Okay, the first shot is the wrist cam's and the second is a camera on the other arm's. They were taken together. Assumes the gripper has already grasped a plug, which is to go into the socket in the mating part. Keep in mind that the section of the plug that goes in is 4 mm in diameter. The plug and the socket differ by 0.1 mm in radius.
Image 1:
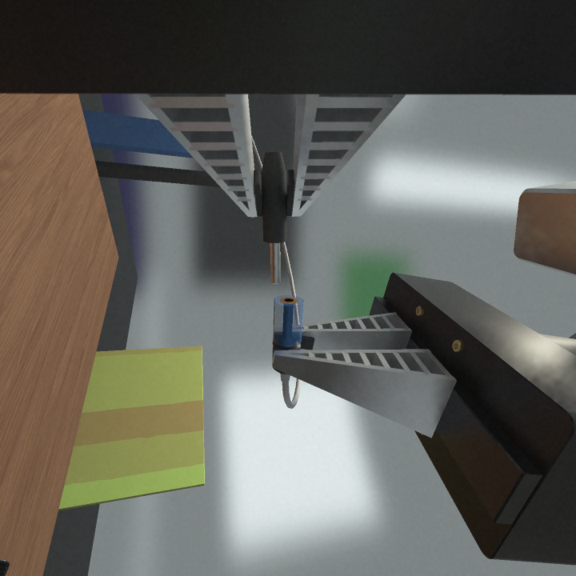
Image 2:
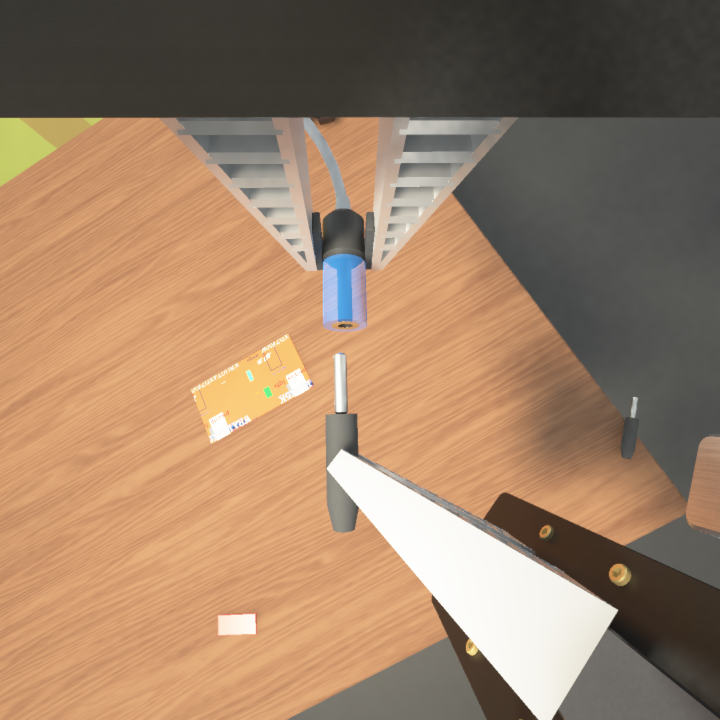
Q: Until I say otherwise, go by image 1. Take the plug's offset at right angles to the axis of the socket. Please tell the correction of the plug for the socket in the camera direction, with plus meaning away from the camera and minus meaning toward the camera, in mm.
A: -1.6 mm
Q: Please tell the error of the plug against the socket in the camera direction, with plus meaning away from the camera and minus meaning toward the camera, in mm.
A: +1.6 mm
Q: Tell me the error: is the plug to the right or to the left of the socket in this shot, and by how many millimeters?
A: To the left, 5.8 millimeters
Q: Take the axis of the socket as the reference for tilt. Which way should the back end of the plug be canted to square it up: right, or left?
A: It should be canted right.
